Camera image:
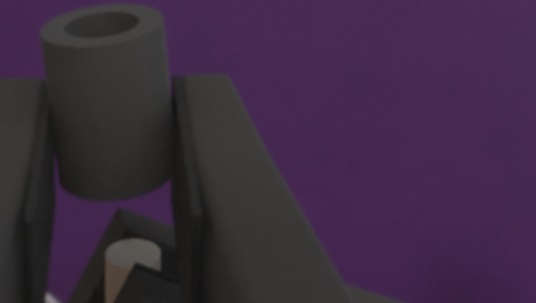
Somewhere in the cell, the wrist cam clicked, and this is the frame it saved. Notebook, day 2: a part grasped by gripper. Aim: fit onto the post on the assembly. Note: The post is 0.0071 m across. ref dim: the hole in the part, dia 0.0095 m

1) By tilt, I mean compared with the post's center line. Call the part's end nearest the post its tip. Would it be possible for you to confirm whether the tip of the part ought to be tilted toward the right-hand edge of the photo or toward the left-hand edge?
It ought to be tilted toward the left-hand edge.

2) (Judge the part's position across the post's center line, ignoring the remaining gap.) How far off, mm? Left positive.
1.9 mm

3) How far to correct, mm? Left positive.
-1.9 mm

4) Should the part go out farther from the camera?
No
